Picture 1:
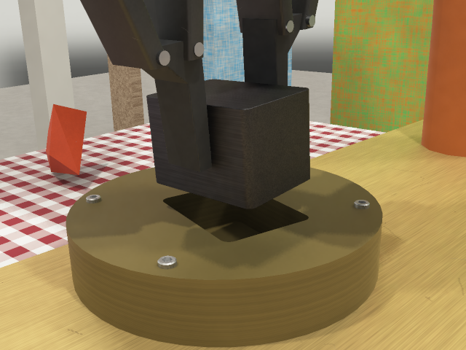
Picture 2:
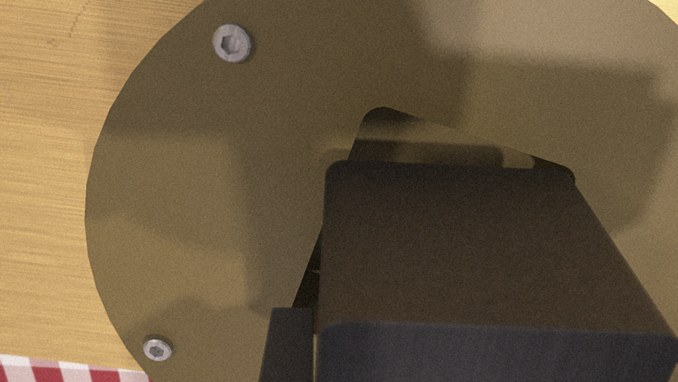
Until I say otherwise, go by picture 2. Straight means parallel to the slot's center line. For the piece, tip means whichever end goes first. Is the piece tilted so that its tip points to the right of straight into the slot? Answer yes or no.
no

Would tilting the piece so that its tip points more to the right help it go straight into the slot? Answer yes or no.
yes

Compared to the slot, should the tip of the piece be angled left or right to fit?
Right.

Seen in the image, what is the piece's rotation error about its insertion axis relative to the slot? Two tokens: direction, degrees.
anticlockwise 15

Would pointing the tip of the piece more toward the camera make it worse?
Yes

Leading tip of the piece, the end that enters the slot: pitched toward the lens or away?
Toward the lens

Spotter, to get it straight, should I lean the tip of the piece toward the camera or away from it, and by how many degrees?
Away from the camera, 2°

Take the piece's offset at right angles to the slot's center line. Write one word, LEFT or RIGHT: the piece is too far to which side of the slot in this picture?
RIGHT

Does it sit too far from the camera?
No.
